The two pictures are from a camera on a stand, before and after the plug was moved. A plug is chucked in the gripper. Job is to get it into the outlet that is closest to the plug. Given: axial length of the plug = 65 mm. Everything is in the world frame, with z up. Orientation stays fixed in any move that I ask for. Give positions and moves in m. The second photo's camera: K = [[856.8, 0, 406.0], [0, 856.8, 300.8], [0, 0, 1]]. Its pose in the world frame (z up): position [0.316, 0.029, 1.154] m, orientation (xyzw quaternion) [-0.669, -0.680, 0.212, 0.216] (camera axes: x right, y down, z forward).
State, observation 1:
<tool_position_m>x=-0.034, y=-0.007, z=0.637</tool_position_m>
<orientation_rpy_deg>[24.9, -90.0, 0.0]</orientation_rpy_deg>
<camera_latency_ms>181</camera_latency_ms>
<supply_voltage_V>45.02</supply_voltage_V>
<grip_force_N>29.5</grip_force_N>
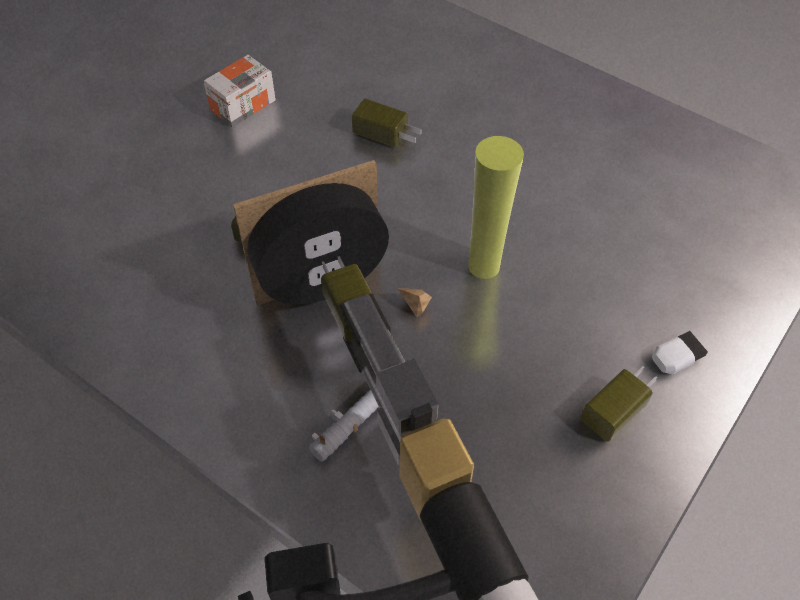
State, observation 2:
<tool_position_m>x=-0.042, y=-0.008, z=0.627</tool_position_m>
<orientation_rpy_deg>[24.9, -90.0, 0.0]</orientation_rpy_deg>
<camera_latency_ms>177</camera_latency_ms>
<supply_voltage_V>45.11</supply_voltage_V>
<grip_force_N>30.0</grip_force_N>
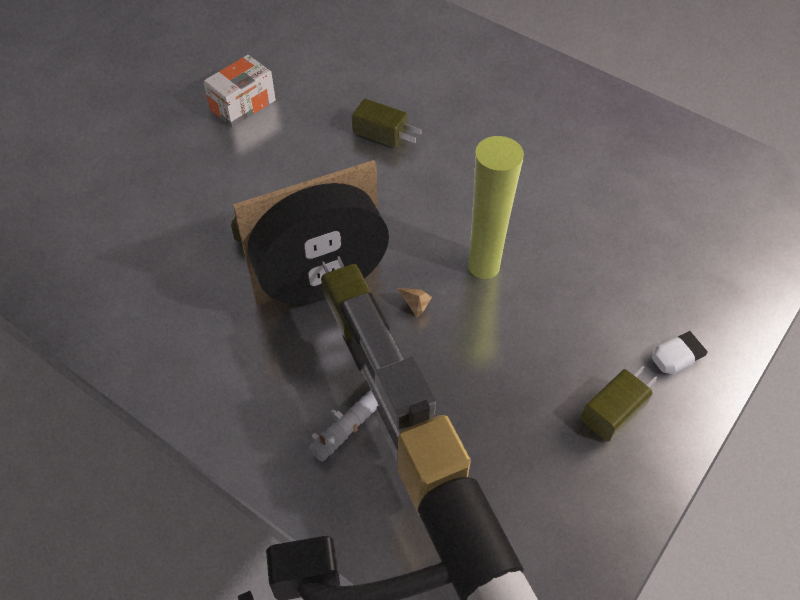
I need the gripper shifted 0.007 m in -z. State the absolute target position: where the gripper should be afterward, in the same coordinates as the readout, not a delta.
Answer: x=-0.042, y=-0.008, z=0.620
